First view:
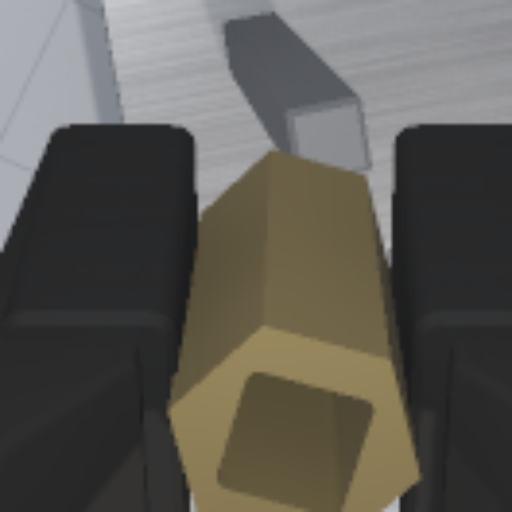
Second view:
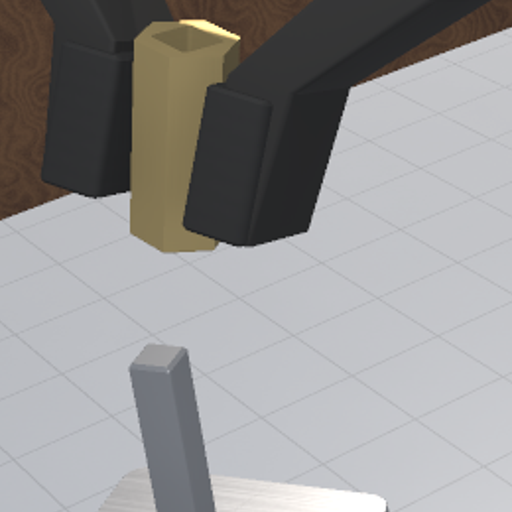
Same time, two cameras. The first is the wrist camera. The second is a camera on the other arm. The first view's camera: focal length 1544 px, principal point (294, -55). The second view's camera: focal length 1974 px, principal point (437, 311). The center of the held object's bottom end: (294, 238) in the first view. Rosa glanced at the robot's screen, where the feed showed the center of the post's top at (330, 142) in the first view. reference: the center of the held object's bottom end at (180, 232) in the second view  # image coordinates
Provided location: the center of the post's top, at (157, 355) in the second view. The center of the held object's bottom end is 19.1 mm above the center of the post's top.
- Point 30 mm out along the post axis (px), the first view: (414, 250)
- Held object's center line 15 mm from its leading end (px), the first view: (294, 336)
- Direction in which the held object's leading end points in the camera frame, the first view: [0.00, -0.20, 0.98]
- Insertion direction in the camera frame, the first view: [-0.15, -0.10, 0.98]
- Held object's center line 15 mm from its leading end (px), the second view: (184, 128)
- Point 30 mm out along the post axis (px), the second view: (121, 159)
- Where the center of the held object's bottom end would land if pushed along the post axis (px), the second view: (201, 354)
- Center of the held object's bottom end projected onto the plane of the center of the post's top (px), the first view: (258, 171)
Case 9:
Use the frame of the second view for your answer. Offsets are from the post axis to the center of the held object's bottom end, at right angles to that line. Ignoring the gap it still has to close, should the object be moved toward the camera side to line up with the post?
No
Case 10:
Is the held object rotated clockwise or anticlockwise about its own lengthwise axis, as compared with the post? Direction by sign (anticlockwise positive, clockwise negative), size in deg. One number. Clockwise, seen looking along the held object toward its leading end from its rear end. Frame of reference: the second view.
-25
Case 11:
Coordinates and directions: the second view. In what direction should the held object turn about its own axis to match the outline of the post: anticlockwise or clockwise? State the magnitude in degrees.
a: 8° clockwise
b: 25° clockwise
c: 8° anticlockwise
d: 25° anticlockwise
d
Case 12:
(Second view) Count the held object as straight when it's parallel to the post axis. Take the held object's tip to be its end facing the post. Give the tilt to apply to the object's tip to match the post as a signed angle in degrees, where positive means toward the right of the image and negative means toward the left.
+10°
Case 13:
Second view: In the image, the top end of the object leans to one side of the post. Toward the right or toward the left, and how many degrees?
Toward the right, 10°
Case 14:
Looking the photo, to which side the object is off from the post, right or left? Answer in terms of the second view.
Right
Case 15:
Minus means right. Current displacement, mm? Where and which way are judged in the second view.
-5.9 mm
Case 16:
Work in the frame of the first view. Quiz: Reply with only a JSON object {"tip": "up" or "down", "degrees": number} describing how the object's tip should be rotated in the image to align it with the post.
{"tip": "down", "degrees": 6}
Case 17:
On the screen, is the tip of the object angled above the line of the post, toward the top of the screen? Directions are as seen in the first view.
Yes
